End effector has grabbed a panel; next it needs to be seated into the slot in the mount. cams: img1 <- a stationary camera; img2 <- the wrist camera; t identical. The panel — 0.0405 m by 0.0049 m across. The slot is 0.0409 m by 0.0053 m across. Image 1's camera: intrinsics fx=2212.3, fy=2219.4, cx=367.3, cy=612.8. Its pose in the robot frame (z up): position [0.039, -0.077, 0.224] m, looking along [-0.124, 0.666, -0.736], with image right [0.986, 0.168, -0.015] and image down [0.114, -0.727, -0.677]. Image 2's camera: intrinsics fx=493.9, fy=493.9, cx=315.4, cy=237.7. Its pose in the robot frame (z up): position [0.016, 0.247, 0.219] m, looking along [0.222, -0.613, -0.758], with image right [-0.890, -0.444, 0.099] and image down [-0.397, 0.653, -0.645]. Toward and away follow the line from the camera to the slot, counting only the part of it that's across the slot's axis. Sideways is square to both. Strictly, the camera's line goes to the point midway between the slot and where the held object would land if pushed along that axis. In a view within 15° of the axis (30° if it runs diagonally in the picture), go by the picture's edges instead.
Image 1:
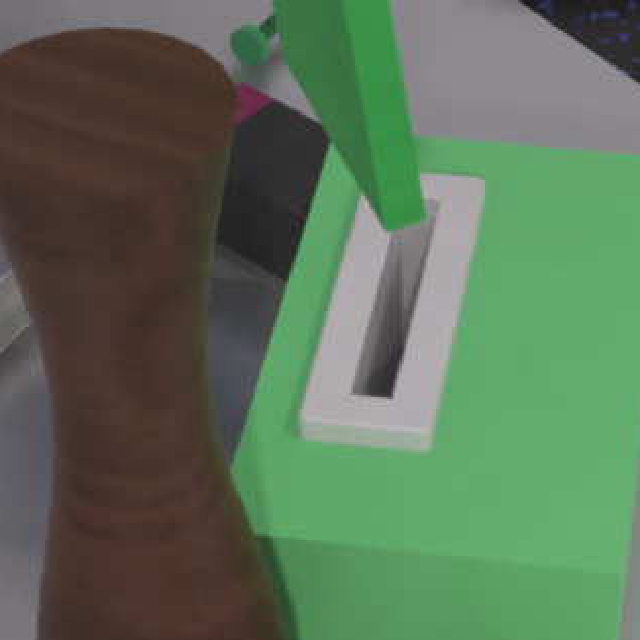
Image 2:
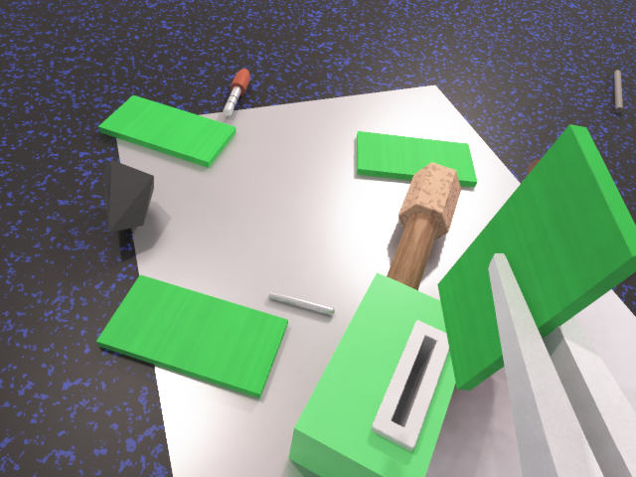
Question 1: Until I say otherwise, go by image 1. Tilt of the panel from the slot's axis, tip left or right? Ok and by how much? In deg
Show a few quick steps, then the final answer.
Tip at [352, 138]
10 mm back along its center line: [338, 65]
If it were straight, that would be at [350, 65]
The difference has a component of 12.2 px left
At about 8.62 px/mm, that's 12.2 / 8.62 = 1.4 mm
Its back end leans asin(1.4 / 10) = 8° that way, so its tip points right
Final answer: right, 8°
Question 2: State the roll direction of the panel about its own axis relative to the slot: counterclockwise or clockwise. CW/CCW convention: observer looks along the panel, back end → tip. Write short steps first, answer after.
Across its tip, its midline runs from [332, 144] to [371, 131]
Matched to the slot, that would run from [332, 138] to [372, 137]
So it's rolled about 28° counterclockwise
Final answer: counterclockwise
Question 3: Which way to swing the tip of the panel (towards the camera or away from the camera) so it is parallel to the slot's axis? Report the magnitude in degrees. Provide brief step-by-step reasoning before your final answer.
If it were straight, the panel would be seen about 55° from end-on
It's seen about 57° from end-on
Its back end leans 57 - 55 = 2° away from the camera, so its tip points towards the camera
Final answer: away, 2°
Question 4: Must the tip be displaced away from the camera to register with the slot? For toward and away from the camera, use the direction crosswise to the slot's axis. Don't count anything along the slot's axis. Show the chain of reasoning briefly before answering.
Image 1: tip at [352, 138], slot at [397, 290]
Image 2: tip at [452, 334], slot at [415, 378]
Let g be the gap along the axis, d the offset away from image 1's camera, and s the offset to the right in image 1
s ≈ -5.3 mm
In image 1 it looks 18.0 mm out along the axis: 0.78 g + 0.63 d + 0.01 s = 18.0
In image 2 it looks 20.2 mm out along the axis: 0.49 g - 0.83 d - 0.27 s = 20.2
Solving: g = 28.0 mm, d = -6.1 mm
Final answer: yes
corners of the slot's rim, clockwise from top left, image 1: [401, 194], [440, 197], [392, 396], [349, 392]
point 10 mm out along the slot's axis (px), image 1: [396, 228]
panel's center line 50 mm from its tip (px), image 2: [532, 257]
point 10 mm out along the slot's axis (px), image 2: [422, 366]
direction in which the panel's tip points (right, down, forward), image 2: [-0.23, 0.58, 0.78]
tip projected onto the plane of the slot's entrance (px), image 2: [430, 369]
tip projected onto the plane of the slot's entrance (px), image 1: [356, 320]
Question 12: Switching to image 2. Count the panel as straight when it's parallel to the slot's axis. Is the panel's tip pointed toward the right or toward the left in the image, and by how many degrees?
Toward the left, 8°
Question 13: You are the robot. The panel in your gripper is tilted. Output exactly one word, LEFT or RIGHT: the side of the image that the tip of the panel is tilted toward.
LEFT
